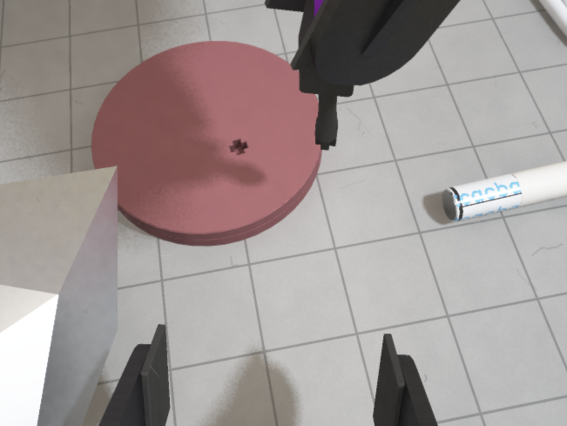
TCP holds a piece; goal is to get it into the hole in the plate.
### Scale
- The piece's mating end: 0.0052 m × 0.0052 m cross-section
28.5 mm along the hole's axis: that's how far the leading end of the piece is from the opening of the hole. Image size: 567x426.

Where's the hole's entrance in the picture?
(238, 146)
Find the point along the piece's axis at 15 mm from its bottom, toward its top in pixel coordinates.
(327, 103)
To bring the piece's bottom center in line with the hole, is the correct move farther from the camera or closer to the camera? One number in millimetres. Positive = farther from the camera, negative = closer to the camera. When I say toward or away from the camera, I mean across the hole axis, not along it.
19
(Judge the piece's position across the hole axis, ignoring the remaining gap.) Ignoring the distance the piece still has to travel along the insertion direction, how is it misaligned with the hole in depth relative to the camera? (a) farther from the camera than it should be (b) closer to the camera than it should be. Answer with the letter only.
b
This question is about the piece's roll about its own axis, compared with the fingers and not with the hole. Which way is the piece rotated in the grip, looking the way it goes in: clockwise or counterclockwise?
clockwise
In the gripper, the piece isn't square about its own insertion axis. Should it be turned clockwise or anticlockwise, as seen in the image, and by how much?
anticlockwise, 27°
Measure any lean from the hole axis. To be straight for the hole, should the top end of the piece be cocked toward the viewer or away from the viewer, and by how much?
Toward the viewer, 3°
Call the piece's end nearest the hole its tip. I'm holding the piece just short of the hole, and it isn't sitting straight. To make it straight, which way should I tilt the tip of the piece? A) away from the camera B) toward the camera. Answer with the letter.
A
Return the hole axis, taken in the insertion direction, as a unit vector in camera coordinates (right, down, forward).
[0.04, 0.46, 0.89]
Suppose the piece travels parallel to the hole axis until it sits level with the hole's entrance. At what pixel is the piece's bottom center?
(321, 195)
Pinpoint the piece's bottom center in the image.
(325, 142)
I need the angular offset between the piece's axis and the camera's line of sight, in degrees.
37
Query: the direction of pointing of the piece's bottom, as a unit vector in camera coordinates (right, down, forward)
[0.05, 0.50, 0.87]
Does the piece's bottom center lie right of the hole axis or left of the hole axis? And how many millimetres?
25 mm right
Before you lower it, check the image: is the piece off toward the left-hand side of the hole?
No
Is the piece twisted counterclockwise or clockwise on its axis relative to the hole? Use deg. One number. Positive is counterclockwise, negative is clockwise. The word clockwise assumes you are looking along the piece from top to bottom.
-27
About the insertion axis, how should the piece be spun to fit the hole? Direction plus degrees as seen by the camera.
CCW 27°
